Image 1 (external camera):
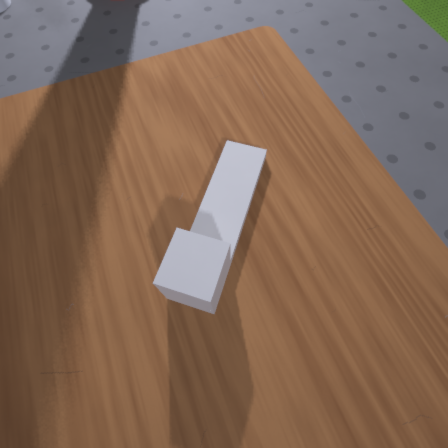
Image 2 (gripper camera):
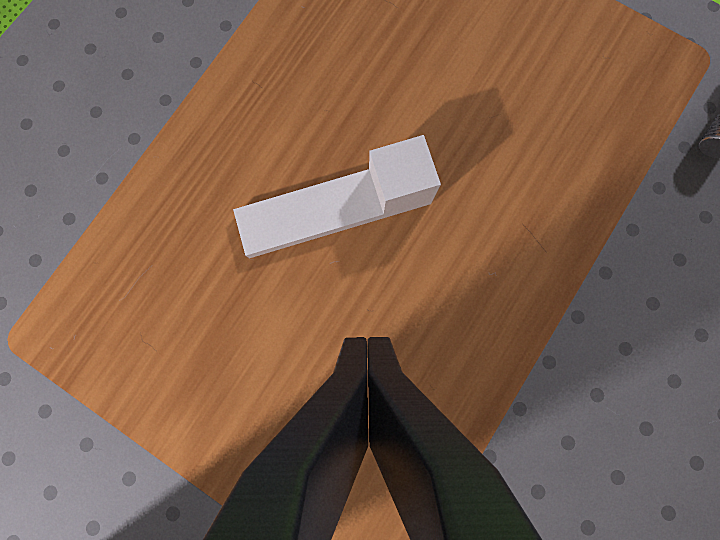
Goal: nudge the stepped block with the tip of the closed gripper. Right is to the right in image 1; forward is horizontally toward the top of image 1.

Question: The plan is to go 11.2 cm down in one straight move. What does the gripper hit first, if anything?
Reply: Nothing
